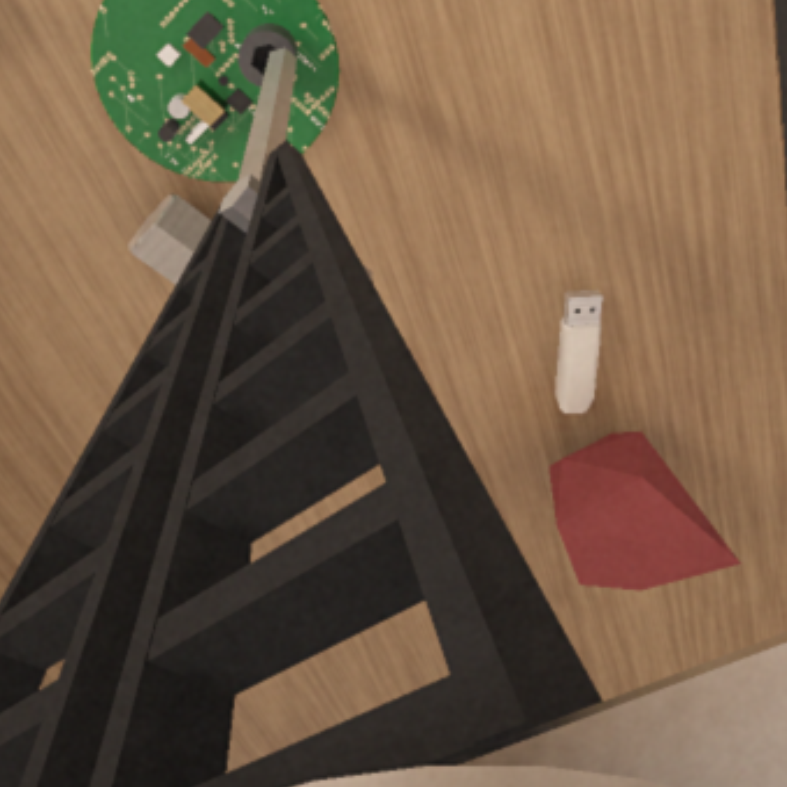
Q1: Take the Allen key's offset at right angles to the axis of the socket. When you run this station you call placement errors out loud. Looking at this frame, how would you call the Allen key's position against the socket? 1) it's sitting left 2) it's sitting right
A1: 2

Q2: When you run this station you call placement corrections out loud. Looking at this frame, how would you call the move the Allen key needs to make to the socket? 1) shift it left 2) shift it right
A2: 1

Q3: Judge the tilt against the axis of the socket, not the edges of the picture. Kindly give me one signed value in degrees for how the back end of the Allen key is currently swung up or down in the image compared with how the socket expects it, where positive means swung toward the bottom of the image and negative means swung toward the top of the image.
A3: +6°

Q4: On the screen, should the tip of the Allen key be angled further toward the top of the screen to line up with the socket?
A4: No

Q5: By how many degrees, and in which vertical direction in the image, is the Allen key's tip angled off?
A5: 6° up
